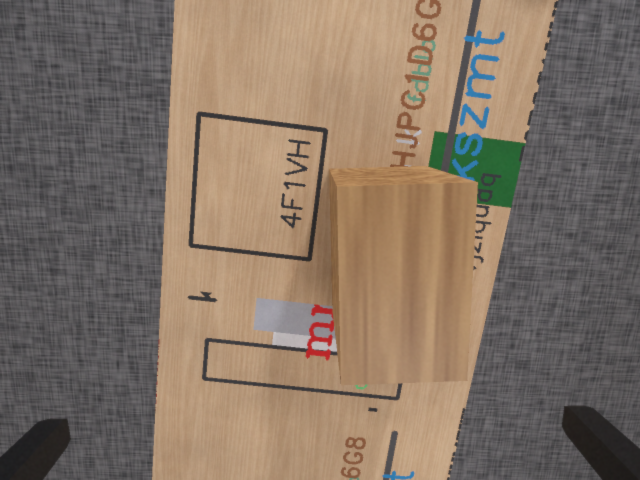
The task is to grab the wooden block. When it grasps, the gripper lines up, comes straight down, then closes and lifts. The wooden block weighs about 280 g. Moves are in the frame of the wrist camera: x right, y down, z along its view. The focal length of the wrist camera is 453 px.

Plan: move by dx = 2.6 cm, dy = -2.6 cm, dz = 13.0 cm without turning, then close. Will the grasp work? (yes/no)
yes

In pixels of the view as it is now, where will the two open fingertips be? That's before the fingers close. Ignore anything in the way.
(267, 266) and (473, 262)

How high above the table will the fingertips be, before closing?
6.2 cm

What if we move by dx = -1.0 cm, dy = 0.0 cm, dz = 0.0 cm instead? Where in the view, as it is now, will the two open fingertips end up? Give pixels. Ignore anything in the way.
(20, 428) and (514, 416)
